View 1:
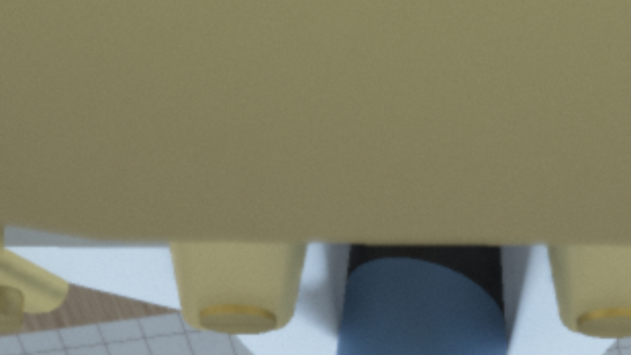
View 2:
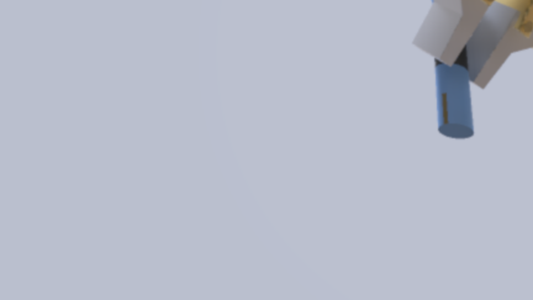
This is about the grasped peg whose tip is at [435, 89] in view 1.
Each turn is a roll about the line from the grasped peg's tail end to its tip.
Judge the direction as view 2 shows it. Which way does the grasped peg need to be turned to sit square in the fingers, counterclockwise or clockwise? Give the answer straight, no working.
clockwise
